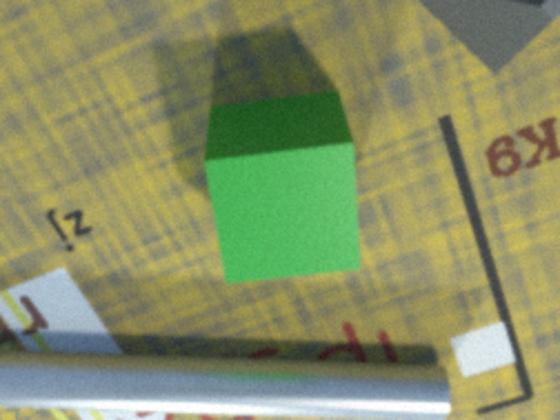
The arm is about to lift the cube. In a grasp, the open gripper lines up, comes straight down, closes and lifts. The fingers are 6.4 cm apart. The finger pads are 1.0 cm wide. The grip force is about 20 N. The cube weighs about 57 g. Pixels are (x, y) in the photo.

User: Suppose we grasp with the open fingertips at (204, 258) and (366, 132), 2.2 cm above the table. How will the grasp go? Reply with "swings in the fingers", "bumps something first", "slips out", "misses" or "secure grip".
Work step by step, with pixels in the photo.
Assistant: Way in: clear.
The fingers overlap it by 1.8 cm from their tips.
Width at the pads: 5.2 cm
Once gripped, the pads press on it about 10° from head-on.
Weight: about 57 g
Center of mass: (283, 185), 0.3 cm horizontally from the middle of where it's gripped
The pads can hold that.
Answer: secure grip
